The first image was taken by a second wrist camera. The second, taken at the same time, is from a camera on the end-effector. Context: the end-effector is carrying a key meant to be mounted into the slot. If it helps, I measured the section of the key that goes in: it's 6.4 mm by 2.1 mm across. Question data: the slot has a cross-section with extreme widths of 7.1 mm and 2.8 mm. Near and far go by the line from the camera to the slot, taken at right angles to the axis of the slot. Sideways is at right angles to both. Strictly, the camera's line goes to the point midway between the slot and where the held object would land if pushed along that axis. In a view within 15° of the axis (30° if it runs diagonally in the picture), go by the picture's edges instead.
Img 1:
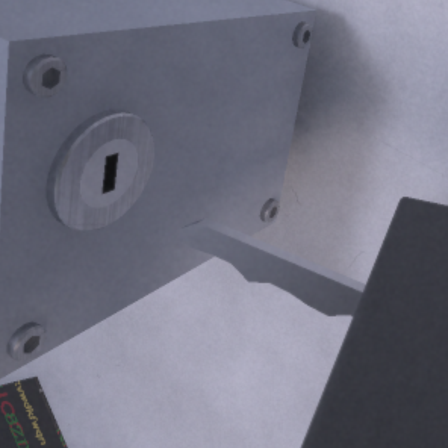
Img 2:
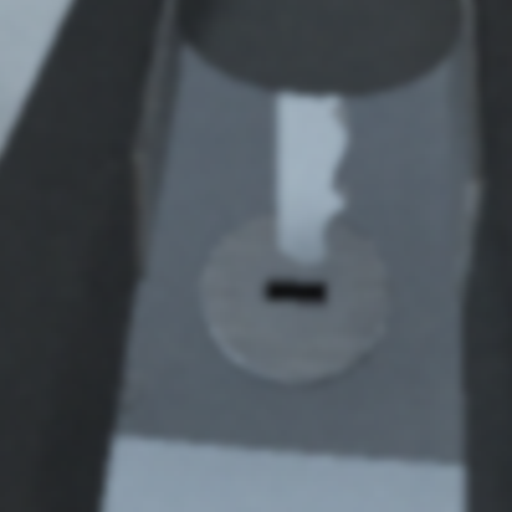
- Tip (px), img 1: (183, 231)
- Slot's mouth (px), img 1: (110, 173)
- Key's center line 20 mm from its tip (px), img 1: (294, 279)
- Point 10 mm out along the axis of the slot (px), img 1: (156, 194)
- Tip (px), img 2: (311, 254)
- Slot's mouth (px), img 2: (296, 291)
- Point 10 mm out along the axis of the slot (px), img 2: (297, 256)
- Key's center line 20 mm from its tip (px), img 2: (314, 158)
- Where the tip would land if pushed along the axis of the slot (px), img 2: (307, 323)
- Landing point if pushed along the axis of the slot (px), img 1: (91, 187)
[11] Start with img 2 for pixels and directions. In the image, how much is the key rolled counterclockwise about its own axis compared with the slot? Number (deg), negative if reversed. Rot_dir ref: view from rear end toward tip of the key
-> 1
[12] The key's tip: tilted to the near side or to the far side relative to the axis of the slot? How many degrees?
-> 2° to the near side
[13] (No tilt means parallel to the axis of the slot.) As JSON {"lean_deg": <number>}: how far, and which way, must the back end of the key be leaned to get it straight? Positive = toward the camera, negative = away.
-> {"lean_deg": 2}
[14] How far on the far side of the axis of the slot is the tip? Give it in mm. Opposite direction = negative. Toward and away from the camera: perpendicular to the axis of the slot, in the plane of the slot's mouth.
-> -3.8
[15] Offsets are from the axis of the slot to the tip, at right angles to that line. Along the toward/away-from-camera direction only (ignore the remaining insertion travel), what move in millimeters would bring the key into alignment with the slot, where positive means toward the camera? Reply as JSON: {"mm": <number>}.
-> {"mm": -3.8}
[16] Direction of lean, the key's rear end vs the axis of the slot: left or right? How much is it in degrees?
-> 1° left
